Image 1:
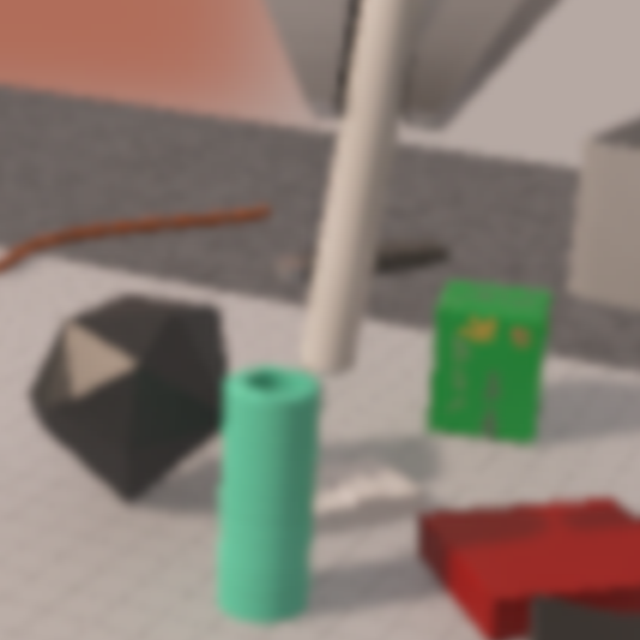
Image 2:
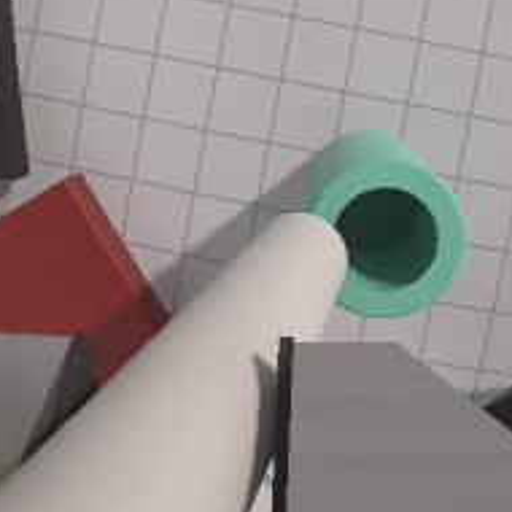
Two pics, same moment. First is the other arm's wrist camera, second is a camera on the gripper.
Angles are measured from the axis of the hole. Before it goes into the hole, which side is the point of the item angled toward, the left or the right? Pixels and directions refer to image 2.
It's angled toward the right.

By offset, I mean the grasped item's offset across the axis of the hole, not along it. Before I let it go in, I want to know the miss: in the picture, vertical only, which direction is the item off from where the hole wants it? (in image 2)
Down

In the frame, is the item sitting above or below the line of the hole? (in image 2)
Below

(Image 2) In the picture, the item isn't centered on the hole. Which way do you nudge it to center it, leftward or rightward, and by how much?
Rightward, 9.2 mm

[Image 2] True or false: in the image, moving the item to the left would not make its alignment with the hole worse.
False

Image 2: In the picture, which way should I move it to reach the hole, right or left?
right
